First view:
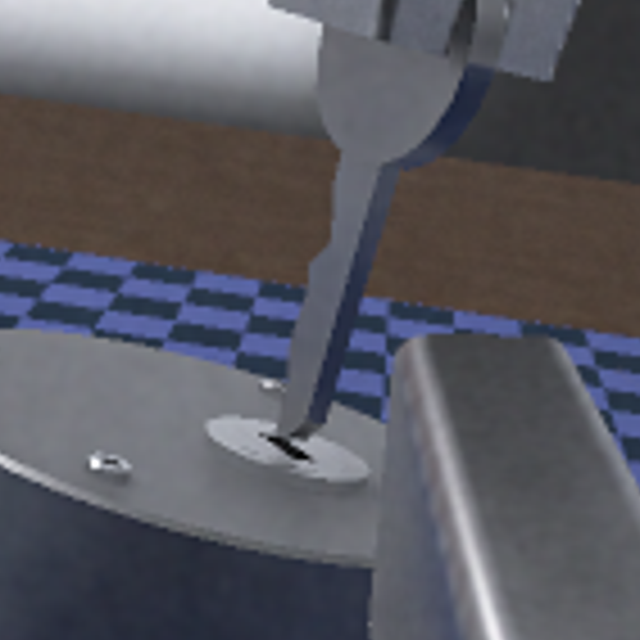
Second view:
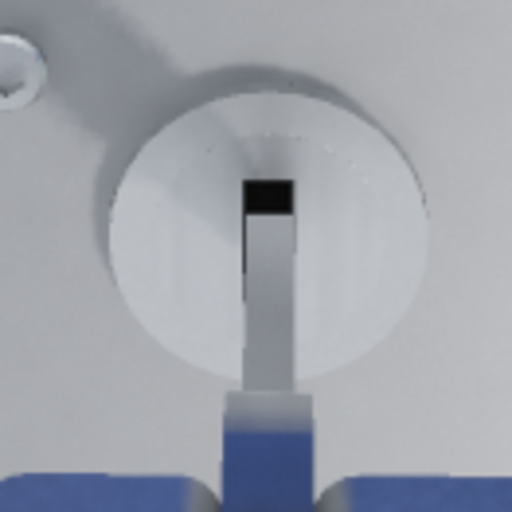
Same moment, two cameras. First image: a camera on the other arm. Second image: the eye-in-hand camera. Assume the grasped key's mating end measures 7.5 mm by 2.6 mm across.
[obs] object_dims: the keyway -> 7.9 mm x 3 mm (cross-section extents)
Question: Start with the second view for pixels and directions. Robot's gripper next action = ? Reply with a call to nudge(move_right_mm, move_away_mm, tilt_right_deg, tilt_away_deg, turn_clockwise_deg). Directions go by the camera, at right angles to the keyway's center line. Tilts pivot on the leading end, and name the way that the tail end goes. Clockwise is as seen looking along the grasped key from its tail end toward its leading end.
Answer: nudge(-0.1, 0.0, 0, 0, 0)
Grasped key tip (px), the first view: [290, 436]
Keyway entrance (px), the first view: [287, 447]
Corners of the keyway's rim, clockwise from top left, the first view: [258, 433], [280, 436], [317, 462], [294, 459]
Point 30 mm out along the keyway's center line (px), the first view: [363, 187]
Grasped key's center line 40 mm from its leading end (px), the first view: [393, 83]
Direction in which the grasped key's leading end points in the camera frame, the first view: [-0.25, 0.95, 0.21]
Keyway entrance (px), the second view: [268, 241]
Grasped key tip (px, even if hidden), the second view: [270, 252]
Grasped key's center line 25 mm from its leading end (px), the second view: [268, 473]
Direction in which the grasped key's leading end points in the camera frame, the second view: [0.02, -0.50, 0.86]
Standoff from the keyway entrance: 1 mm
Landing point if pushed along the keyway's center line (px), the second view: [270, 241]
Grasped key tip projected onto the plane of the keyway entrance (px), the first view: [286, 447]
